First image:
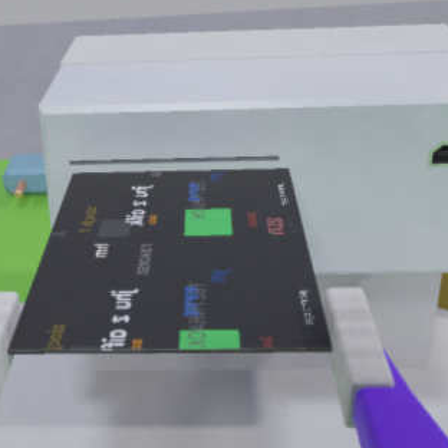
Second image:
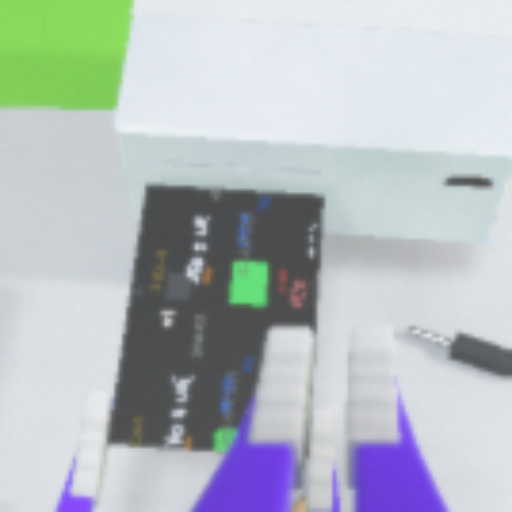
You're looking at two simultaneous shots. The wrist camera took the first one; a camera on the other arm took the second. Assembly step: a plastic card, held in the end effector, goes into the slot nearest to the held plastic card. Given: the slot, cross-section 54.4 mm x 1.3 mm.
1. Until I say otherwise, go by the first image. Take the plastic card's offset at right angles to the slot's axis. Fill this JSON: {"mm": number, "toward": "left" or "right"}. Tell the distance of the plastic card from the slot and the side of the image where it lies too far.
{"mm": 2, "toward": "right"}
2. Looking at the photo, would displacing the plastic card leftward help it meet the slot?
Yes
